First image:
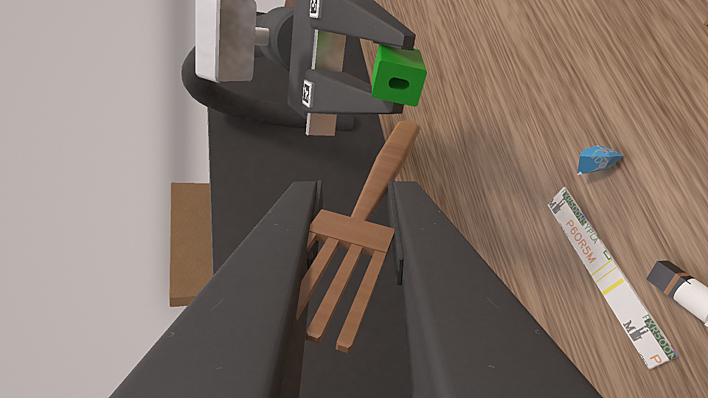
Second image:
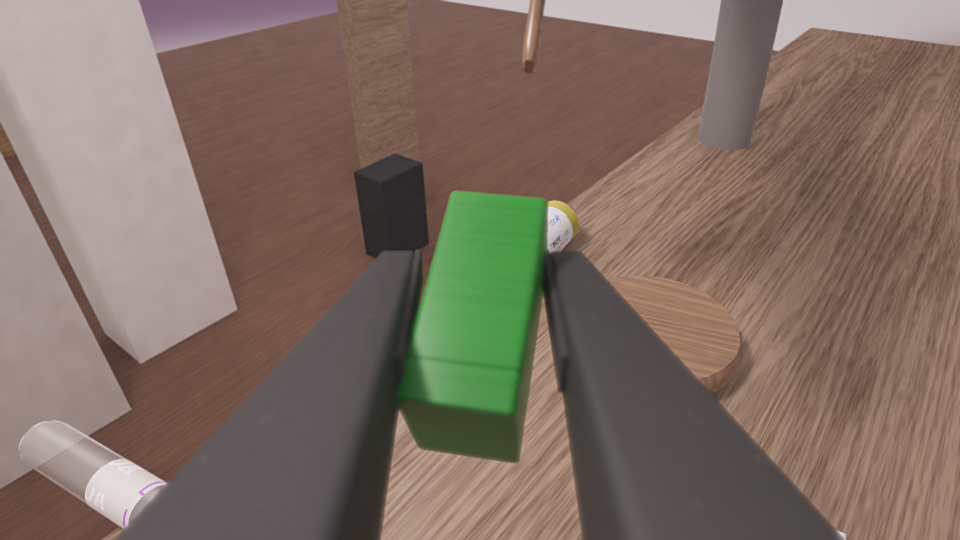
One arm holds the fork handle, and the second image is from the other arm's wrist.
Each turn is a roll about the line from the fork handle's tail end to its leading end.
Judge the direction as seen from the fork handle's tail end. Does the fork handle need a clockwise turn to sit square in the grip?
no
